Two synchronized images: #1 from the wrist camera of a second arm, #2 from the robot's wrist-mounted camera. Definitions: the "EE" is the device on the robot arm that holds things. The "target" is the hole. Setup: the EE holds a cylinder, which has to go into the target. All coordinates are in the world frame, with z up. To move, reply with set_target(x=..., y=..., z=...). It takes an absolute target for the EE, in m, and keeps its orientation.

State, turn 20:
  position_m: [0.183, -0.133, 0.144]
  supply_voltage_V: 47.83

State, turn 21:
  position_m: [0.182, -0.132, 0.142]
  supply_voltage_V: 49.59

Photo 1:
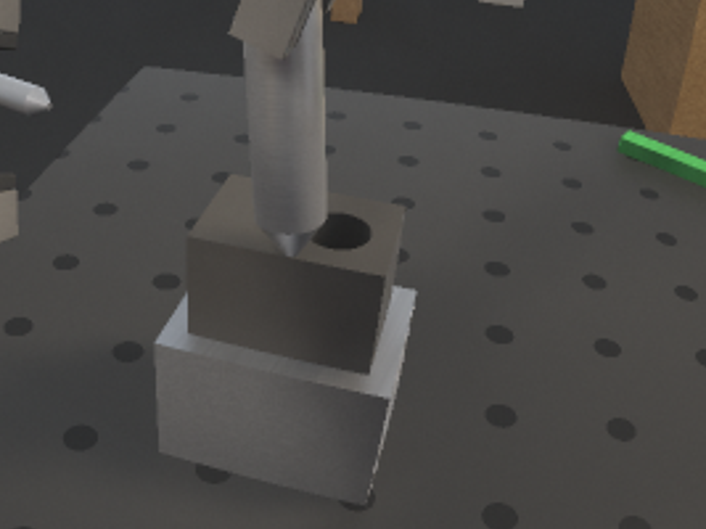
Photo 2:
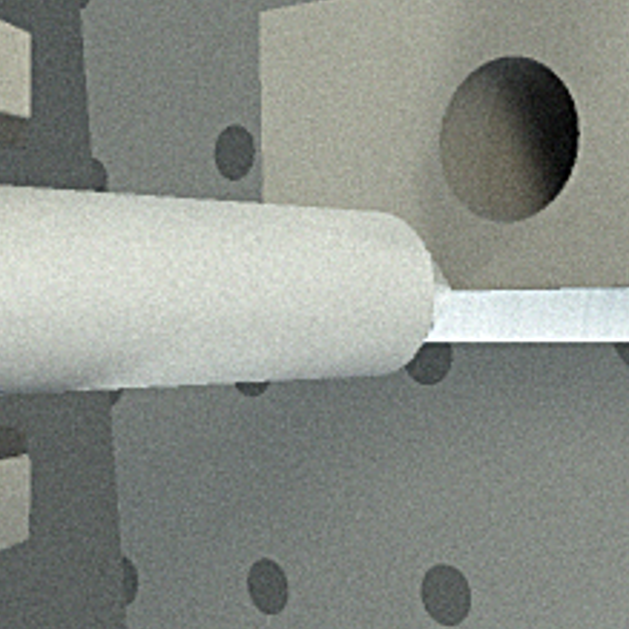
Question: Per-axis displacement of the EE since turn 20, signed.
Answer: [-0.001, 0.001, -0.002]
